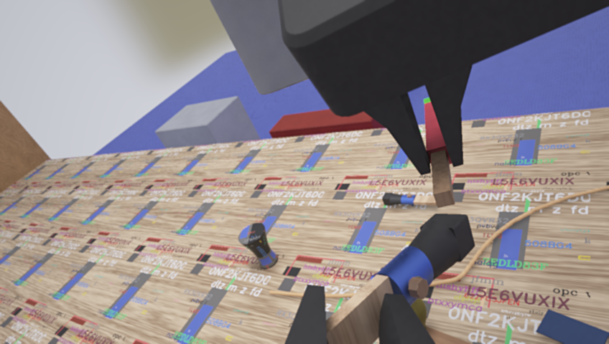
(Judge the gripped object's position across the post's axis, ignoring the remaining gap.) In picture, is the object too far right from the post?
Yes
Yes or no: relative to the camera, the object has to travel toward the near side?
No
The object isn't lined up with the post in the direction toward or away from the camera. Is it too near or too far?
Too near
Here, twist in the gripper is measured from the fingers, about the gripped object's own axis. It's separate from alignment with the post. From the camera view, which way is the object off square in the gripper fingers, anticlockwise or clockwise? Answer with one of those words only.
anticlockwise
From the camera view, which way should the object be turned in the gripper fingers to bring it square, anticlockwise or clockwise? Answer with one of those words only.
clockwise
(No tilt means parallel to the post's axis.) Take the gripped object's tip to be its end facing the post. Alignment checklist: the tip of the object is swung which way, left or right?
right
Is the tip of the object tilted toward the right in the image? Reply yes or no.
yes
